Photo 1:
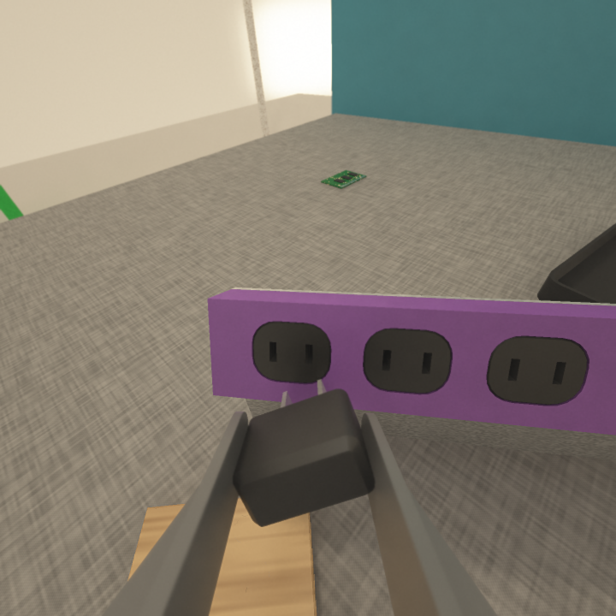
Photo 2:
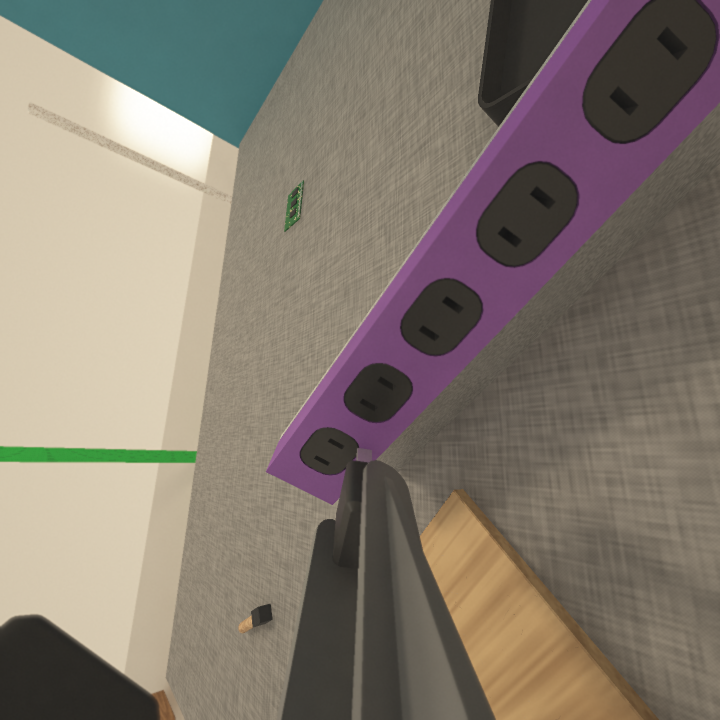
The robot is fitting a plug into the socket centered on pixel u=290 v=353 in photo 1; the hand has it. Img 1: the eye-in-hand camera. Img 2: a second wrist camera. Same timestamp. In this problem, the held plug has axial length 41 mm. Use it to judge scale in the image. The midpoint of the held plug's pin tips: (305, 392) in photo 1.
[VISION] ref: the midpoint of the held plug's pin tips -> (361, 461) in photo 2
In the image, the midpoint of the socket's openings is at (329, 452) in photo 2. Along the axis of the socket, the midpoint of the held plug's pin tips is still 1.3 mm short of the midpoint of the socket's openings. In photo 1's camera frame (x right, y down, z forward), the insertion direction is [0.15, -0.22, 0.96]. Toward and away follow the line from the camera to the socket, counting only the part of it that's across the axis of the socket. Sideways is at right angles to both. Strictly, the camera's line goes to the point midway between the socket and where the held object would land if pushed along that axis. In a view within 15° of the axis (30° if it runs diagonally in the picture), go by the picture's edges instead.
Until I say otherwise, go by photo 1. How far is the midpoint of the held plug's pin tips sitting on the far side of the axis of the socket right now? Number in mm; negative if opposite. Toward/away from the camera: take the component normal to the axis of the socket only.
+11
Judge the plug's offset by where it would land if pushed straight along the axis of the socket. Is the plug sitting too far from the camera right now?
Yes
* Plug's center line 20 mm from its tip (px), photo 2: (361, 495)
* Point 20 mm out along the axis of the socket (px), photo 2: (320, 488)
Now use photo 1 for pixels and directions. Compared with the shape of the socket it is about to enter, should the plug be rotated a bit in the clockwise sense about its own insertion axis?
Yes
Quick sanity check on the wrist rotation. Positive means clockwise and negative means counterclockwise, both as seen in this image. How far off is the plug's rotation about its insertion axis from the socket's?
-22°
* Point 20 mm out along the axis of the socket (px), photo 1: (276, 378)
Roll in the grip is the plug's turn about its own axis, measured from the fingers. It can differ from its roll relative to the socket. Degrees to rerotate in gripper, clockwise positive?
+22°
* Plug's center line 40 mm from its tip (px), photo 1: (303, 485)
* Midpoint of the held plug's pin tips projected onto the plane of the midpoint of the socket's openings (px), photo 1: (305, 391)
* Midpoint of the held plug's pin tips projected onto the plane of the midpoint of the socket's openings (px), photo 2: (361, 459)
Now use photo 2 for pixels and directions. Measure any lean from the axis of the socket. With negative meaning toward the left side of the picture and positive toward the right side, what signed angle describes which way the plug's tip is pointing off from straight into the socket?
-4°
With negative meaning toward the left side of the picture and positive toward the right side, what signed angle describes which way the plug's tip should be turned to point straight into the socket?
+4°
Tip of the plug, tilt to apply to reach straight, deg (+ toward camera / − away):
8°
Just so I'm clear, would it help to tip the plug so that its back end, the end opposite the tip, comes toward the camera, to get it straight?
No
